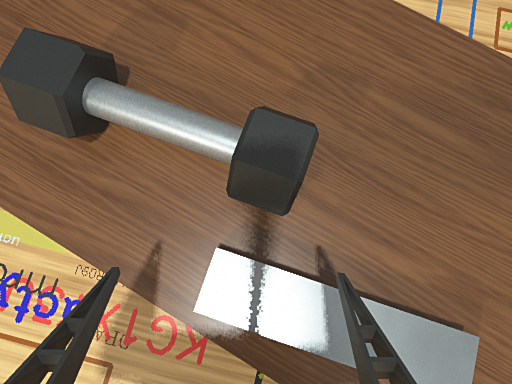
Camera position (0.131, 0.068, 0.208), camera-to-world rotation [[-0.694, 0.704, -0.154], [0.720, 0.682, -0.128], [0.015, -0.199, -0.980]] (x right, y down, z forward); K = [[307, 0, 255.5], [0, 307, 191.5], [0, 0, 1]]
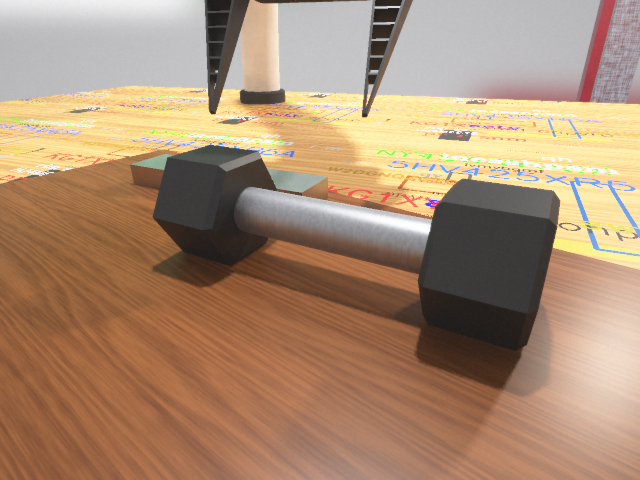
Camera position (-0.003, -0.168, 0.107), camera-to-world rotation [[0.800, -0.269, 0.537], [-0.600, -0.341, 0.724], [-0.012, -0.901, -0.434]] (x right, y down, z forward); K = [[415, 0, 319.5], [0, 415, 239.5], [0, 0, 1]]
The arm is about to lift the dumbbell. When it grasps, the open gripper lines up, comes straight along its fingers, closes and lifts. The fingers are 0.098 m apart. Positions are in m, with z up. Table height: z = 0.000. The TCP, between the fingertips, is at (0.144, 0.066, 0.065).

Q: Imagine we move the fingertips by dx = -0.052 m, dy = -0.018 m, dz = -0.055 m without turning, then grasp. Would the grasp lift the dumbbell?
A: No.
